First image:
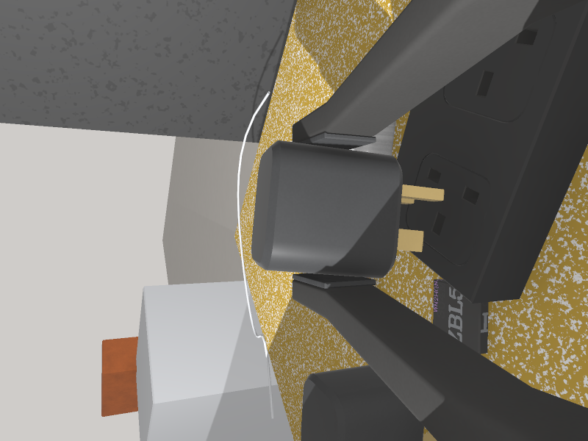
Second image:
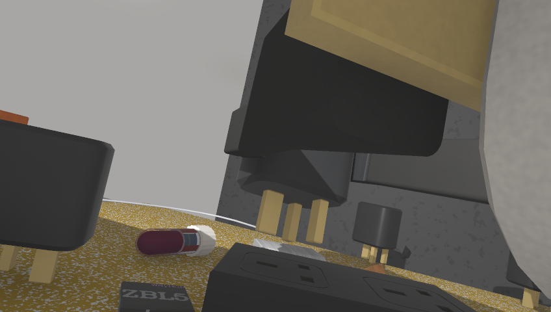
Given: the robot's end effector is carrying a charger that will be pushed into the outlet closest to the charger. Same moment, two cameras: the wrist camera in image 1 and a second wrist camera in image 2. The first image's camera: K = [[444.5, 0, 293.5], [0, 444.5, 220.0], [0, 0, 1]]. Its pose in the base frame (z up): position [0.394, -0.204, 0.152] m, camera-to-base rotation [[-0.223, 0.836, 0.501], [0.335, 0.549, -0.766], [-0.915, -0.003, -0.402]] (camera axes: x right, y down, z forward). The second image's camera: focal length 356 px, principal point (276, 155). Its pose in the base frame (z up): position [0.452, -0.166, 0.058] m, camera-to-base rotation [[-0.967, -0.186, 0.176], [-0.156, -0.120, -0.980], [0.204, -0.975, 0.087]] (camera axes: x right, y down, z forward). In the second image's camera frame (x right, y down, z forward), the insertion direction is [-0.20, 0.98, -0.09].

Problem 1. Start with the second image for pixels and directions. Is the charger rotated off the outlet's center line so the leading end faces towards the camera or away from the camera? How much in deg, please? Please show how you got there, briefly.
If it were straight, the charger would be seen about 82° from end-on
It's seen about 95° from end-on
Its tail end leans 95 - 82 = 13° away from the camera, so its leading end points towards the camera
So: Towards, 13°

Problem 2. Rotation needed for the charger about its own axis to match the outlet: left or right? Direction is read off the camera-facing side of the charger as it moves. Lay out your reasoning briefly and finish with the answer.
Across its leading end, its midline runs from (256, 230) to (304, 243)
Matched to the outlet, that would run from (254, 231) to (307, 242)
So it's rolled about 25° right
So: Left

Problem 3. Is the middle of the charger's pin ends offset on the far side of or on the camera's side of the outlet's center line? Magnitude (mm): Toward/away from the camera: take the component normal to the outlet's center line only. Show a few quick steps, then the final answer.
The second image: leading end at (281, 237), outlet at (283, 268)
The first image: leading end at (422, 222), outlet at (443, 207)
Let g be the gap along the axis, d the offset away from the second image's camera, and s the offset to the right in the second image
s ≈ -3.8 mm
In the second image it looks 11.9 mm out along the axis: 0.98 g + 0.21 d = 11.9
In the first image it looks 7.4 mm out along the axis: 0.74 g + 0.61 d - 0.28 s = 7.4
Solving: g = 13.4 mm, d = -5.9 mm
So: Camera's side, 5.9 mm

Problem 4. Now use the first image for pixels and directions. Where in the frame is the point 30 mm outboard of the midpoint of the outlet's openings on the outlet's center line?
(381, 206)

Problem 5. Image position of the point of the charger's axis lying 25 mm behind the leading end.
(361, 215)

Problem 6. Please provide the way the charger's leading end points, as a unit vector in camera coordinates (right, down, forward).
[0.97, 0.09, 0.21]

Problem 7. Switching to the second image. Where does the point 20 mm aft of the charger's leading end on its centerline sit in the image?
(290, 191)

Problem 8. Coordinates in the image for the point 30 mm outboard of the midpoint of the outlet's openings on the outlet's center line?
(297, 200)

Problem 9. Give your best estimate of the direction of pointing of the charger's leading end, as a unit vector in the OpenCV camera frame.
[-0.20, 0.93, -0.30]

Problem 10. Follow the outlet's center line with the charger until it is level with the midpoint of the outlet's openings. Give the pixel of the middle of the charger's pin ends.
(274, 269)

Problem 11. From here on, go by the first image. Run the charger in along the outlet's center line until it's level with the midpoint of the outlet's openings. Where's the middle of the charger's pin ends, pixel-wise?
(449, 222)

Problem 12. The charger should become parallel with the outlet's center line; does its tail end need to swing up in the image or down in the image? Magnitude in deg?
Down, 5°
